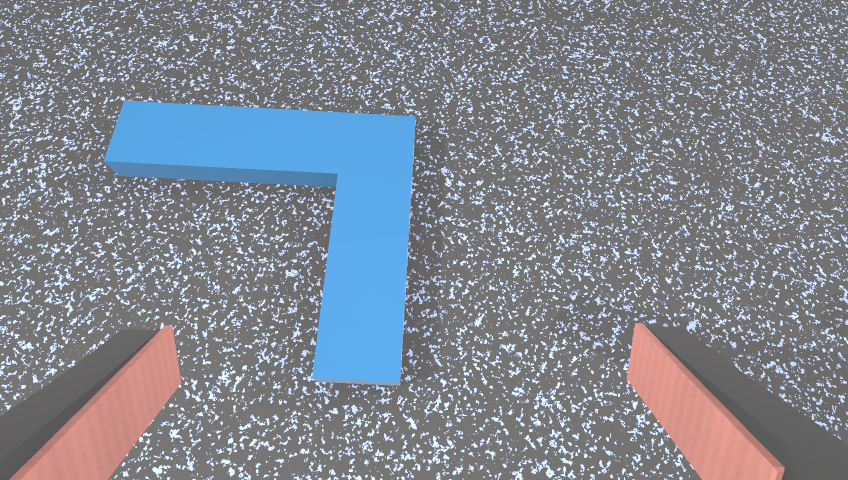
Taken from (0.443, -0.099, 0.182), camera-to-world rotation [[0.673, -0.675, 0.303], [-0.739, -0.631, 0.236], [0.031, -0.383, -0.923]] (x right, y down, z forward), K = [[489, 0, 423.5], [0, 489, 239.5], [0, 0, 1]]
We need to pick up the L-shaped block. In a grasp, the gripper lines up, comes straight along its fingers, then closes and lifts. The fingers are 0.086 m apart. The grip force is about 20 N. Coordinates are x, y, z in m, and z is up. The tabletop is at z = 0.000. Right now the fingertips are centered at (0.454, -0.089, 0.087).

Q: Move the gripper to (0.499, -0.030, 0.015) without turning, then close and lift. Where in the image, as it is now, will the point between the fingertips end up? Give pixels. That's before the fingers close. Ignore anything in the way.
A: (375, 192)

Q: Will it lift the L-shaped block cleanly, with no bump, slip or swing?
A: No.
